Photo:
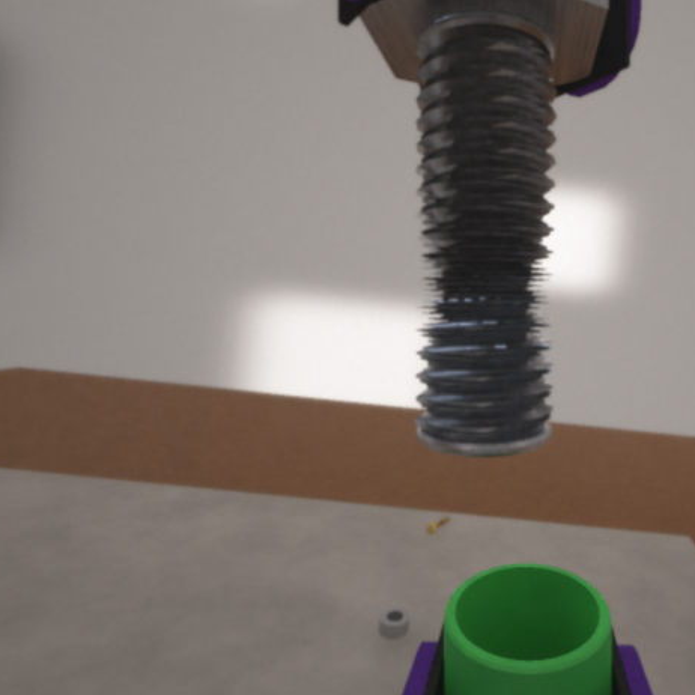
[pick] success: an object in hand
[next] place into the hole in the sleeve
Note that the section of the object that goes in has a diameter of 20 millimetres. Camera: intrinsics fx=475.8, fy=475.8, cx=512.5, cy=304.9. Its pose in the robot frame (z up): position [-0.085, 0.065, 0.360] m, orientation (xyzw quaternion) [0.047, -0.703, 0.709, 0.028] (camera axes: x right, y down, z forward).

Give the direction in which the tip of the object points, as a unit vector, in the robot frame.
[-0.10, -0.02, -0.99]

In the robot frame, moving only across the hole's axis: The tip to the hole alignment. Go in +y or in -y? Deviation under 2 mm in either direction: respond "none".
none

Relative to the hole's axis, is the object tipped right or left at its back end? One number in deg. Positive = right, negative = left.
+1

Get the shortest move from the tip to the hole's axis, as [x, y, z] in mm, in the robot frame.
[-6.0, -0.4, 0.7]

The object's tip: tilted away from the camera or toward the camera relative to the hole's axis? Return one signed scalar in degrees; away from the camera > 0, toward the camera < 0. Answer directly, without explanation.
0
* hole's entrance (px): [527, 606]
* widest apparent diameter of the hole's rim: 145 px
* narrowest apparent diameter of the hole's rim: 93 px
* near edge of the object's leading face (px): [481, 457]
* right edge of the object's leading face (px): [547, 436]
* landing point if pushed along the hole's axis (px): [485, 608]
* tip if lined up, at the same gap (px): [526, 435]
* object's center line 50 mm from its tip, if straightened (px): [483, 88]
